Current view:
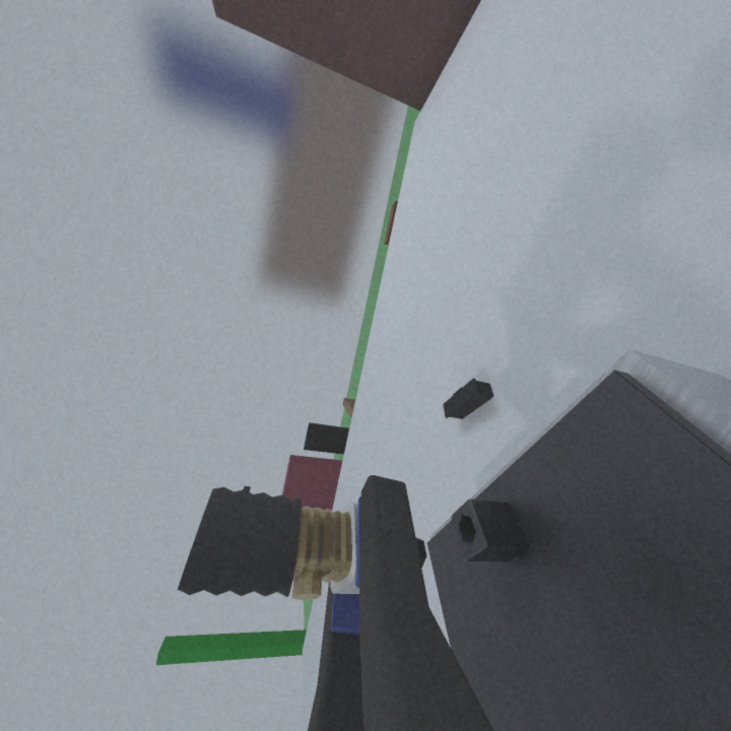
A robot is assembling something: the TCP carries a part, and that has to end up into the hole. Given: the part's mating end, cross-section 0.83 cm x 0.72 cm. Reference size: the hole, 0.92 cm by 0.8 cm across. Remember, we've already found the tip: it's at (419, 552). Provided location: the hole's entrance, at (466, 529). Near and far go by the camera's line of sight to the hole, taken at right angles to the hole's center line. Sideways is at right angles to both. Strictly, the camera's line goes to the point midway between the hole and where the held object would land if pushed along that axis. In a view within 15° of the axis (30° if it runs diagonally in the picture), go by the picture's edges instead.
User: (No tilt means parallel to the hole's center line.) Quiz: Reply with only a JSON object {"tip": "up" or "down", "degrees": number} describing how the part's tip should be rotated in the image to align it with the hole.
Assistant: {"tip": "up", "degrees": 3}
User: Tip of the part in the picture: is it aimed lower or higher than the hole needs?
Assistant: lower
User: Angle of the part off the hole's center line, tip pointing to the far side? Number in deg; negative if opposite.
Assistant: +8
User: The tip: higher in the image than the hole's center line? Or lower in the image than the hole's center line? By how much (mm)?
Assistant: 6.8 mm lower
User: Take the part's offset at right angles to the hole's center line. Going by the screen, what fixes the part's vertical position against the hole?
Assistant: Bring it higher
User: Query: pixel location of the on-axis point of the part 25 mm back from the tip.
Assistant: (344, 545)
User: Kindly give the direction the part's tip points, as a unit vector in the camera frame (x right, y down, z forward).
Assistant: [0.90, 0.29, 0.33]
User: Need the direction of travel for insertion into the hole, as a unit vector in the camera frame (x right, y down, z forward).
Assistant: [0.95, 0.19, 0.25]
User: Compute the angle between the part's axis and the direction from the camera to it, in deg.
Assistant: 55
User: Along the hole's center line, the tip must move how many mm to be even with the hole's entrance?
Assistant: 18.3 mm
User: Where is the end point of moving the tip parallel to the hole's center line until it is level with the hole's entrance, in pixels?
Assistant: (470, 553)
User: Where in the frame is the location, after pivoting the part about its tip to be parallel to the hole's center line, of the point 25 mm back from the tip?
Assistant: (340, 550)
